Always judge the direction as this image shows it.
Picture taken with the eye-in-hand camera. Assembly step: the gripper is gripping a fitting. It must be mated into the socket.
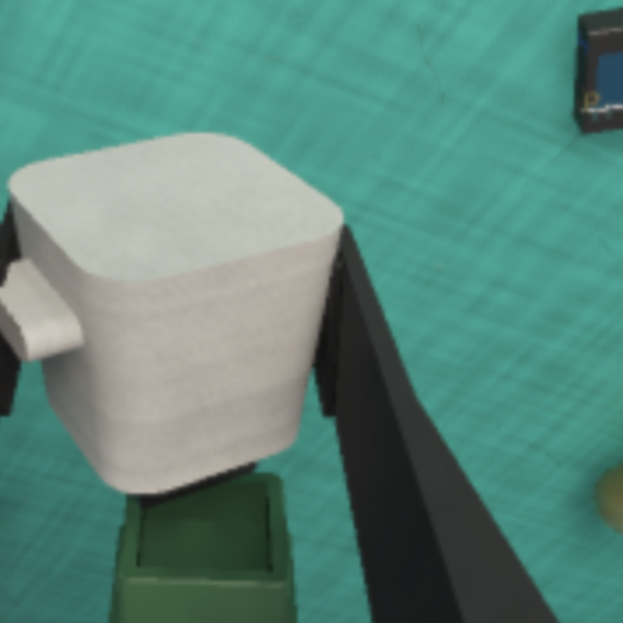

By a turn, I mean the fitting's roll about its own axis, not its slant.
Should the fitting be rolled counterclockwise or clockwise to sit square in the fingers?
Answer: clockwise
